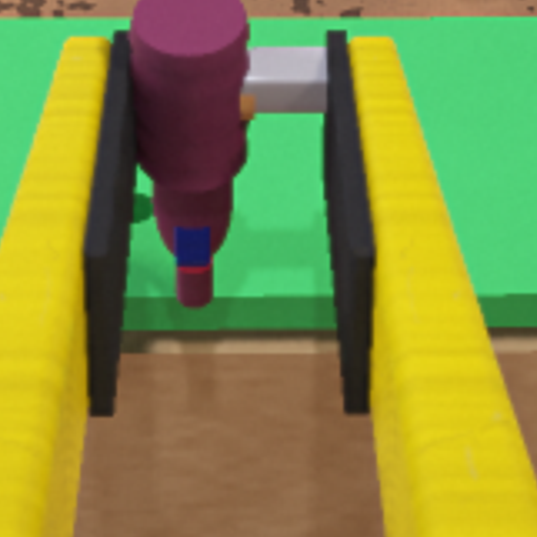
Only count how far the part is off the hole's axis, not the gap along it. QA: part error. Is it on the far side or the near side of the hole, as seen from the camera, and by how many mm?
Near side, 17.7 mm
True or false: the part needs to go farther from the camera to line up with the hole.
True
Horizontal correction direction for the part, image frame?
left
